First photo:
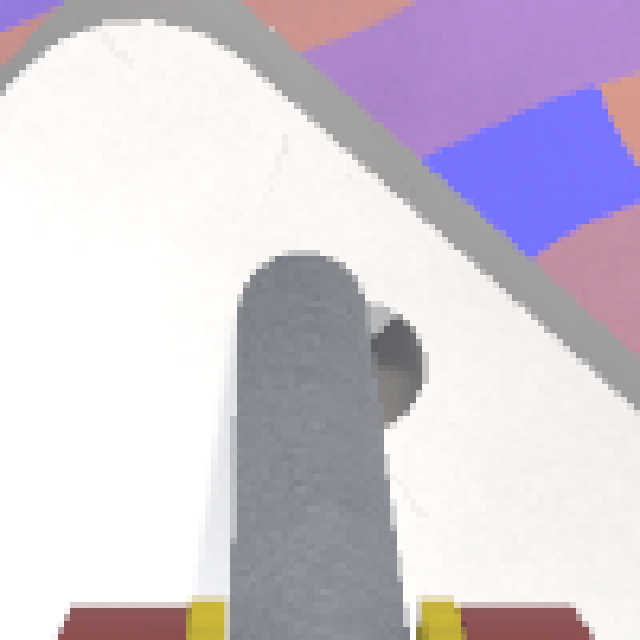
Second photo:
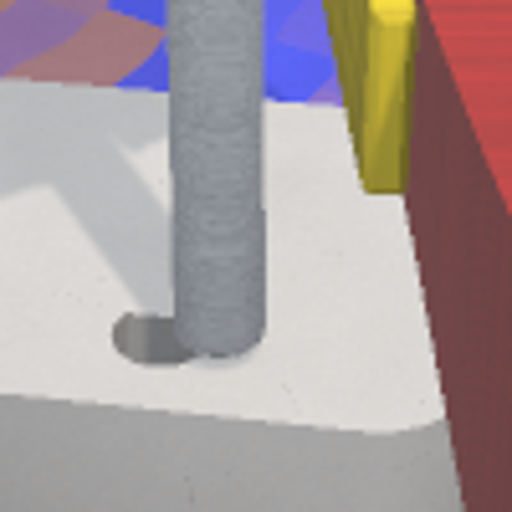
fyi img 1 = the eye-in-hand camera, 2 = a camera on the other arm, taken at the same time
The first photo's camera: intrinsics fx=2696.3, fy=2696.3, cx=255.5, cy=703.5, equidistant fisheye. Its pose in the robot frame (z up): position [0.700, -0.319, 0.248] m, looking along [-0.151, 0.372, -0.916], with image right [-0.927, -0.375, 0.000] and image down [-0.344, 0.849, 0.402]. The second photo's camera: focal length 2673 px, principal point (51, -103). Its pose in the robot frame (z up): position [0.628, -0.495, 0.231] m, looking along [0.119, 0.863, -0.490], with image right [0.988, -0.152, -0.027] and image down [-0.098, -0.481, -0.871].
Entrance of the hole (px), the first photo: (356, 367)
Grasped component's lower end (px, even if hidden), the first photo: (302, 312)
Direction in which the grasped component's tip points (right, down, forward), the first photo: [0.00, -0.42, 0.91]
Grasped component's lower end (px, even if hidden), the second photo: (219, 331)
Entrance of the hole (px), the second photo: (160, 335)
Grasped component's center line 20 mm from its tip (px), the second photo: (217, 179)
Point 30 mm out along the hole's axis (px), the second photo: (158, 108)
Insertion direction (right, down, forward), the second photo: [0.03, 0.87, 0.49]
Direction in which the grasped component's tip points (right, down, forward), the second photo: [0.04, 0.88, 0.47]
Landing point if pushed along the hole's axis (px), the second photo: (219, 346)
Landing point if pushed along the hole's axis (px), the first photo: (301, 305)
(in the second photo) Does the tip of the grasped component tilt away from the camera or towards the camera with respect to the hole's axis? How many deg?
1 deg towards
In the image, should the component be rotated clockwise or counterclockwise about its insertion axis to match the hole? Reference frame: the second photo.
clockwise
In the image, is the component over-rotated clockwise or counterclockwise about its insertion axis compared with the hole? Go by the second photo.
counterclockwise
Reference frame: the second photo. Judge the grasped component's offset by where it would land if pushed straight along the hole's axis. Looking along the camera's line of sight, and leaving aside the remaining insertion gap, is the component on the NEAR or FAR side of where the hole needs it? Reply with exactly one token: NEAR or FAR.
NEAR
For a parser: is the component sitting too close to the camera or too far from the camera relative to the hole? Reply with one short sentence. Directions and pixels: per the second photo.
It is too close to the camera.
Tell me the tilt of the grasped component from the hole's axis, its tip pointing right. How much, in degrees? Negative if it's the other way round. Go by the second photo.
+1
